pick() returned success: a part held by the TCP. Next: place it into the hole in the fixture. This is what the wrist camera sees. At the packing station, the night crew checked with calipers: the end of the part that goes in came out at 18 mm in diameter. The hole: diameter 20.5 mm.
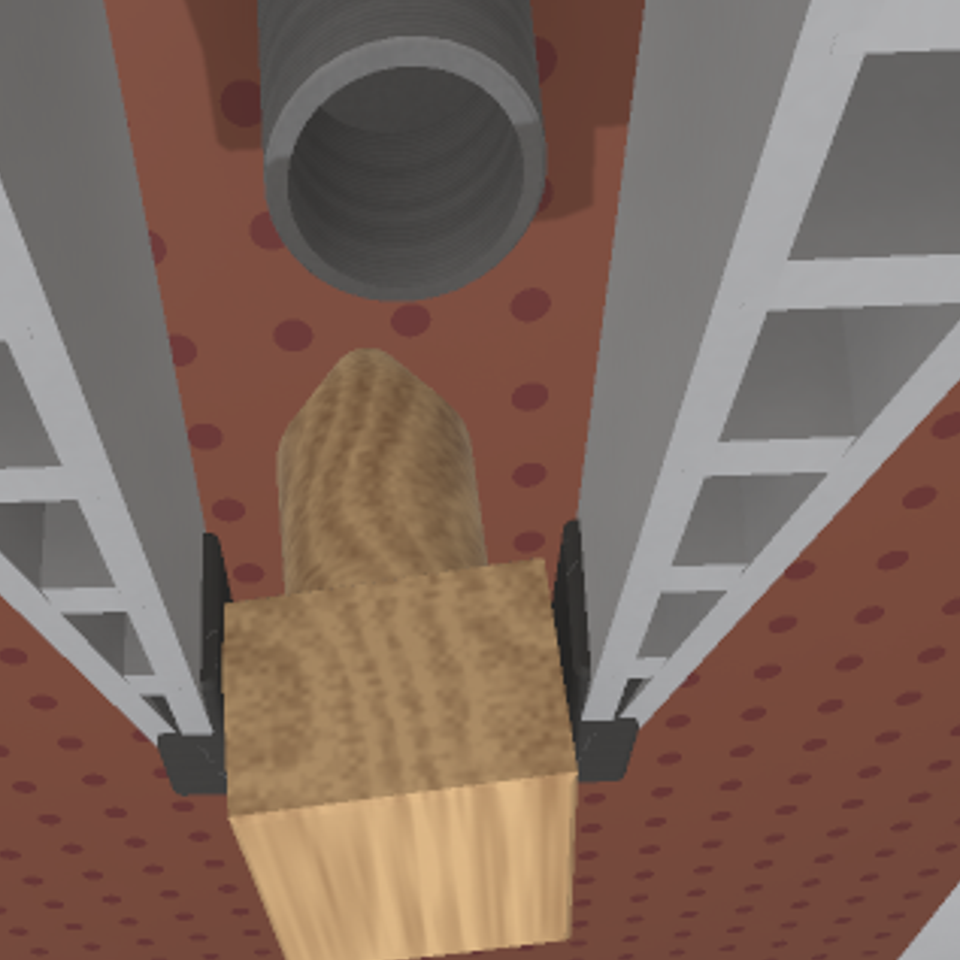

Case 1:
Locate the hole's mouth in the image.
(405, 186)
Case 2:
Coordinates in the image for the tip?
(366, 379)
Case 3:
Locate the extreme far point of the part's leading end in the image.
(368, 408)
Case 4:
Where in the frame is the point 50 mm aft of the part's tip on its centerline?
(411, 828)
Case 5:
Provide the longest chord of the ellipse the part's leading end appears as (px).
70 px
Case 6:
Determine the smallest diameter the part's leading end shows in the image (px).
60 px
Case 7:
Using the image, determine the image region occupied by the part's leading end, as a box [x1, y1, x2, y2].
[331, 348, 400, 409]
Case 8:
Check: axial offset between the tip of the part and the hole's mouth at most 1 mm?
no
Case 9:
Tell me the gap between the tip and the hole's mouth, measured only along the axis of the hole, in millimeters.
8 mm
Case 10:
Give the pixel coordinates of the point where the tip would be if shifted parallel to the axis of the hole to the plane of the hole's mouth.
(362, 314)
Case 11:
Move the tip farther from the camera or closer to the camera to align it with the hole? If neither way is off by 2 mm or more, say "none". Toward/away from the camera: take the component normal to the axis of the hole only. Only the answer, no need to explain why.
closer
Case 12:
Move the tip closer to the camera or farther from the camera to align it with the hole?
closer
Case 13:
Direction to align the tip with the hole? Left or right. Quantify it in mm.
right, 5 mm
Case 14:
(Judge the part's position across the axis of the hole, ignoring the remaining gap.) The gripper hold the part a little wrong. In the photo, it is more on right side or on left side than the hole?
Left side
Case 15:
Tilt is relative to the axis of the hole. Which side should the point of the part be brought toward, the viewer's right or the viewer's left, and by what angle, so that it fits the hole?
The viewer's right, 2°
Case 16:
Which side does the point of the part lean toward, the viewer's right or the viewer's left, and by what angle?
The viewer's left, 2°
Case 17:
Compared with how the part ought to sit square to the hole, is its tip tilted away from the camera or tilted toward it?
Away from the camera
